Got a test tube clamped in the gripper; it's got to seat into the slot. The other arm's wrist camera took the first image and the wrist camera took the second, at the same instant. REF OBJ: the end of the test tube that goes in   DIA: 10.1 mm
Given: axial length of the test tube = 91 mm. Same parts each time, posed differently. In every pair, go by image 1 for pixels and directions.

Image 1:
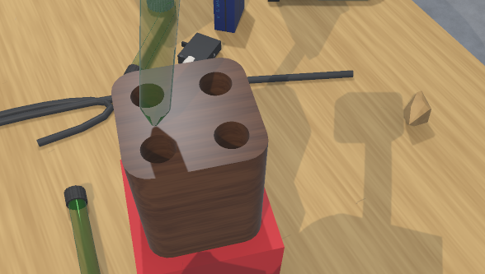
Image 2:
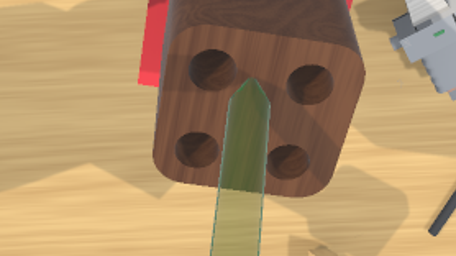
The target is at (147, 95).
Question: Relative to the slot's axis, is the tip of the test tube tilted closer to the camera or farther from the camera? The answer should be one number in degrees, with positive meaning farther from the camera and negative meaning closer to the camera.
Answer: 4

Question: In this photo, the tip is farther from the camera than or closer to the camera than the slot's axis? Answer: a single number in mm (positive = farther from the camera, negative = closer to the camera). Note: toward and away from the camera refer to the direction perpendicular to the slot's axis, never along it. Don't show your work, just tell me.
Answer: -15.0

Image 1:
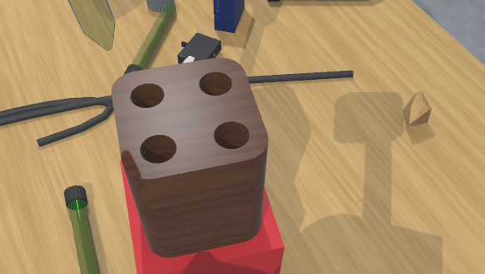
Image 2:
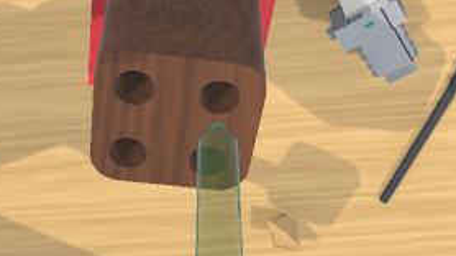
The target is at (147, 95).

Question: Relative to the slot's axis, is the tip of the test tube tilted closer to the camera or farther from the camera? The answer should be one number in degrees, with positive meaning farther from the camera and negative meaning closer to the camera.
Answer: 1

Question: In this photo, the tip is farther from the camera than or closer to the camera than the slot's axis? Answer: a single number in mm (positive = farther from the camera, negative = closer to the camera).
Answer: -1.6

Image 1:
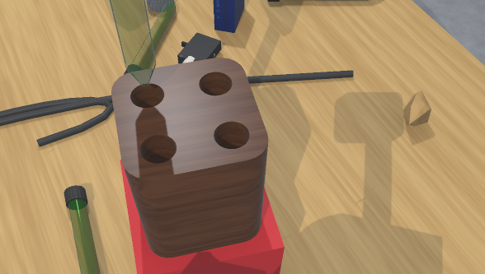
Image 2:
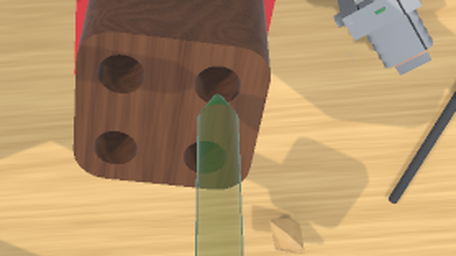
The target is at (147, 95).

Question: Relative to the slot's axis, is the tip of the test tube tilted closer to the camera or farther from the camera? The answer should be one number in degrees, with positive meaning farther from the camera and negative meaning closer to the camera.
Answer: 0

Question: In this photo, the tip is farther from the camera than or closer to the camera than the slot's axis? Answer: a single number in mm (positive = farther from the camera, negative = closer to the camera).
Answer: 0.0

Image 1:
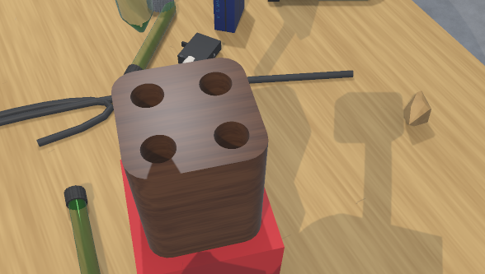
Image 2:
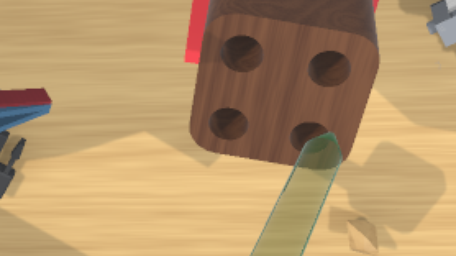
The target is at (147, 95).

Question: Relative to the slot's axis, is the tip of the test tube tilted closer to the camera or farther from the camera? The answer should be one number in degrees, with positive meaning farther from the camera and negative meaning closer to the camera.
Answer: 16

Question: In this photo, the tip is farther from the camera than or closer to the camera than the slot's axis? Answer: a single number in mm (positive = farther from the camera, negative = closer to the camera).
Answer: 0.4

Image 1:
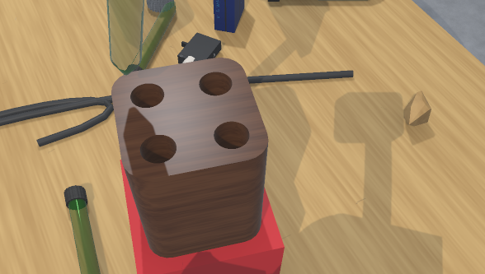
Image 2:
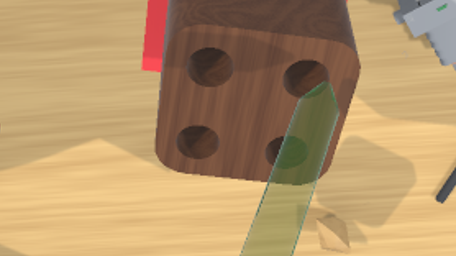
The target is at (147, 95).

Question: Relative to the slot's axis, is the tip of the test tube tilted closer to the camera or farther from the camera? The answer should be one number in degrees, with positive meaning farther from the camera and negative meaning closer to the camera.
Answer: 17

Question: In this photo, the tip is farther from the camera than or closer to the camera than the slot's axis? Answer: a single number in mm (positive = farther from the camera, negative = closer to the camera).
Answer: 3.2
